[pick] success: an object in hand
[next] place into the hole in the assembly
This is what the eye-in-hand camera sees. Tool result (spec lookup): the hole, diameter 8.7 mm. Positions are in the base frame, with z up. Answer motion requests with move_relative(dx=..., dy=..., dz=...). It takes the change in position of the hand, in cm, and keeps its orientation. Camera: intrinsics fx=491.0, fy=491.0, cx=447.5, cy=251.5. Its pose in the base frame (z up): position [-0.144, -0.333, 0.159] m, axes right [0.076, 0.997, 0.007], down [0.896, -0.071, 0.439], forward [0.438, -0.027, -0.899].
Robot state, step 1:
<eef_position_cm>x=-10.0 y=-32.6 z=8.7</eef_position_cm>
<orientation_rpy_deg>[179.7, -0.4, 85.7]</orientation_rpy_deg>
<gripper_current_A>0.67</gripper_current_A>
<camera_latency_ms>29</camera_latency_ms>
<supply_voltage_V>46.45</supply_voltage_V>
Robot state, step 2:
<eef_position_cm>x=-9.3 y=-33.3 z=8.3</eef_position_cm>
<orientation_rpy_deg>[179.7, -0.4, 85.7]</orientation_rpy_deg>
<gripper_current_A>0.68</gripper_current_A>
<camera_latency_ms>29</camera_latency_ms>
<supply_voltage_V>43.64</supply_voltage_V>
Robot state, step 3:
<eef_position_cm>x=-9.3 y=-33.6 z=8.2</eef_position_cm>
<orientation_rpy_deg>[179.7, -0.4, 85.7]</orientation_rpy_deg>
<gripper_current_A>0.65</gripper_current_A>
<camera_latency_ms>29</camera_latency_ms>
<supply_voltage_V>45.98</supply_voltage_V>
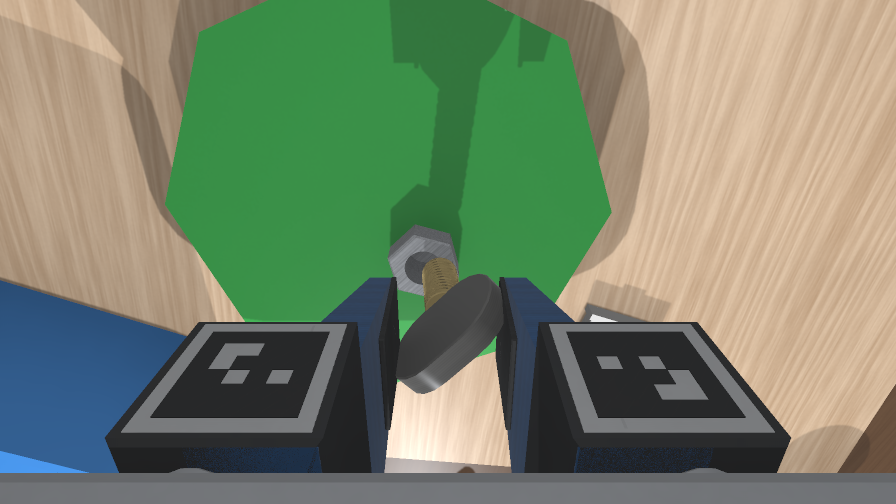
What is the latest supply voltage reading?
45.98 V
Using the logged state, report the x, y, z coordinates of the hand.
x=-9.3 y=-33.6 z=8.2
